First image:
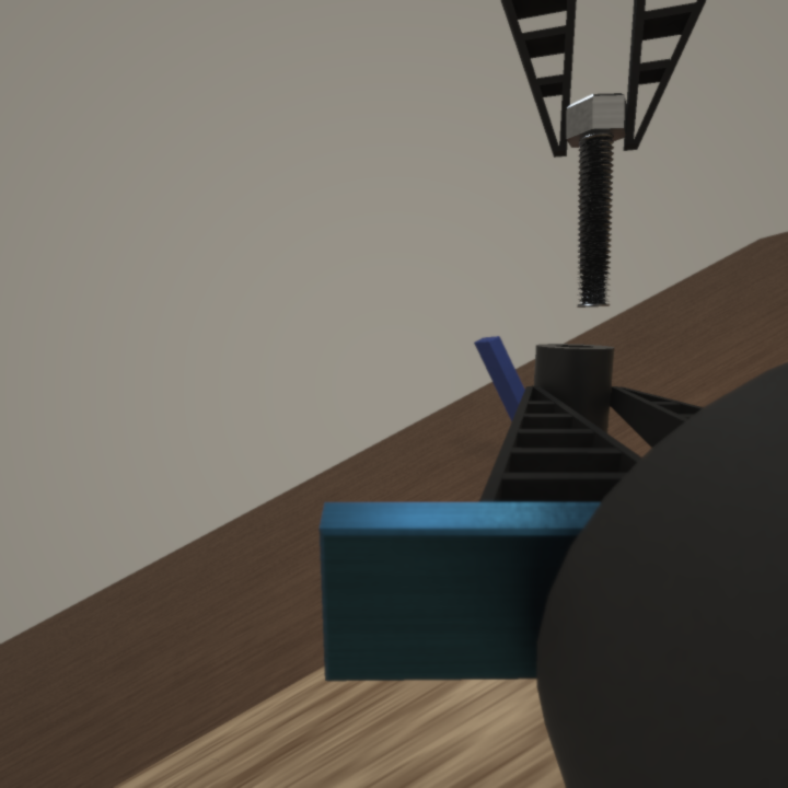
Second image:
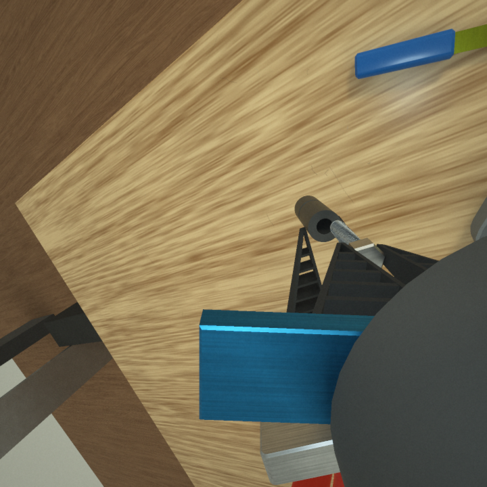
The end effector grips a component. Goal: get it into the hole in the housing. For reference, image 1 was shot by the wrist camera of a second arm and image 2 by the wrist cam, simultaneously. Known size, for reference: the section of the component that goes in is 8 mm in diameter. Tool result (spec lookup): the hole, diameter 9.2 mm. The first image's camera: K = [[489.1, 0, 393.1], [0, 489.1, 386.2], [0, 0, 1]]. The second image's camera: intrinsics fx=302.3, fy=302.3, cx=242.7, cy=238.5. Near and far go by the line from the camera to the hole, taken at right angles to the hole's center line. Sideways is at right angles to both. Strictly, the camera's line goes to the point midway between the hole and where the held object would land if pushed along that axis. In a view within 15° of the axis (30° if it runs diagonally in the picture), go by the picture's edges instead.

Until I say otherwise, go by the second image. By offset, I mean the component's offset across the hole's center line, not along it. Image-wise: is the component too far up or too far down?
Too far up
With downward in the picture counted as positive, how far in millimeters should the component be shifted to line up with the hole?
+2.3 mm
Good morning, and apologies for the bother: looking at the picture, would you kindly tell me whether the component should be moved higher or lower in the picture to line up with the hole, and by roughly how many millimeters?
Lower, by 2.3 mm
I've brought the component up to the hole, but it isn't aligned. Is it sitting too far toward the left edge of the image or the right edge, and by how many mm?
The right edge, 4.0 mm
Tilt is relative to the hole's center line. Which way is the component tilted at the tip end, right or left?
Right
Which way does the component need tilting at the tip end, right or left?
Left
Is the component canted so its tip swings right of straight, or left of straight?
Right
